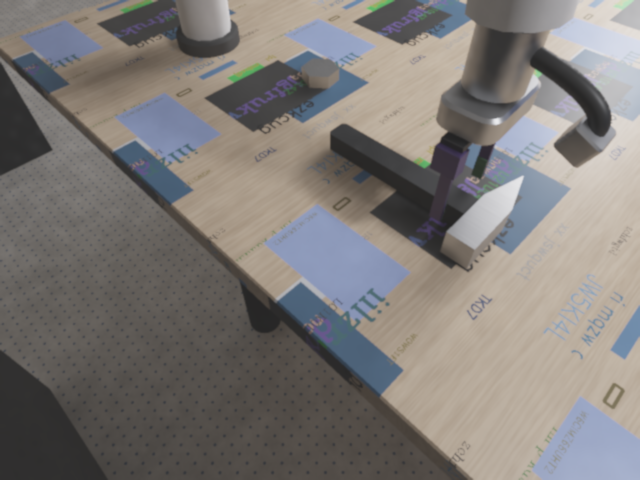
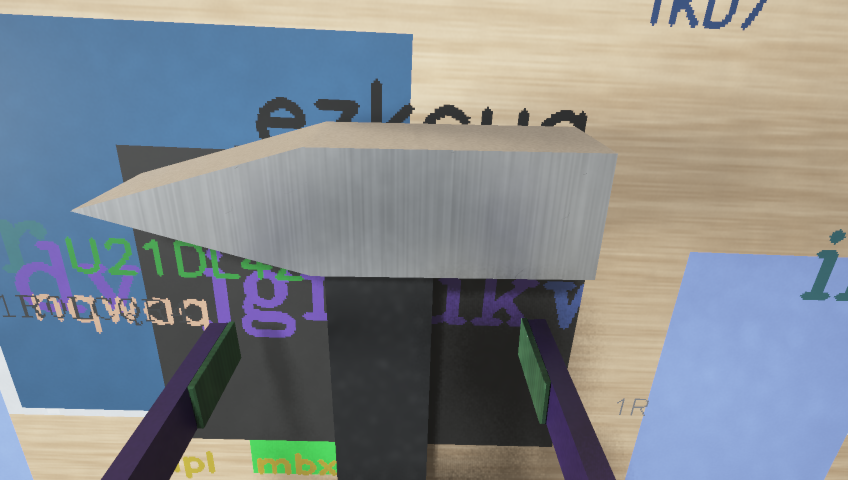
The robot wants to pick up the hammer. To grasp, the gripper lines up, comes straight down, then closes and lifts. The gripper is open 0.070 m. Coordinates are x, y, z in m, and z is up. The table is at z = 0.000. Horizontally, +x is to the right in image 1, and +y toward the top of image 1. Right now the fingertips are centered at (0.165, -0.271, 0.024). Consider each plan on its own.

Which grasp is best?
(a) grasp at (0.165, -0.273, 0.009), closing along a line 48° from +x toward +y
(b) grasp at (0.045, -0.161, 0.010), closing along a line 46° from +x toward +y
(a)
